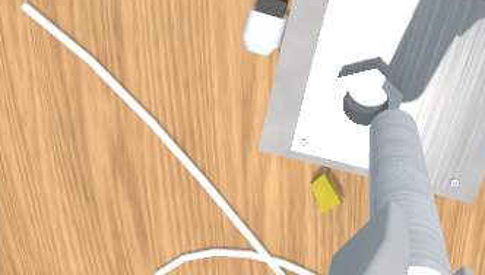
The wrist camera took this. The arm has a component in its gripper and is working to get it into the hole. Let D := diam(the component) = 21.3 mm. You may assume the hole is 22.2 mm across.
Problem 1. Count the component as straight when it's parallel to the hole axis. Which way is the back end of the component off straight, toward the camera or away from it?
Toward the camera, by 5°.
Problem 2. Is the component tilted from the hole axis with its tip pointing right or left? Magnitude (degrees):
0°
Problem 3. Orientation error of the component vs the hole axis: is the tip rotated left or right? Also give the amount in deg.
0°
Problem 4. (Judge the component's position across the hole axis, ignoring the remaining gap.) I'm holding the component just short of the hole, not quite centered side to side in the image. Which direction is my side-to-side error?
Rightward.
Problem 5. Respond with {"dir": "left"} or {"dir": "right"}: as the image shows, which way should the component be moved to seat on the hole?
{"dir": "left"}
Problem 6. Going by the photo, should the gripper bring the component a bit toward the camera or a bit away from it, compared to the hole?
A bit toward the camera, 3.5 mm.
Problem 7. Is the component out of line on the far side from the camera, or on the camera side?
On the far side from the camera, 3.5 mm.
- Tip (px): (393, 131)
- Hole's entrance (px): (365, 104)
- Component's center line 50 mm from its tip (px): (398, 172)
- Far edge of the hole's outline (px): (366, 125)
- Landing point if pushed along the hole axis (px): (391, 110)
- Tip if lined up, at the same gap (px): (364, 125)
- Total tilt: 5°
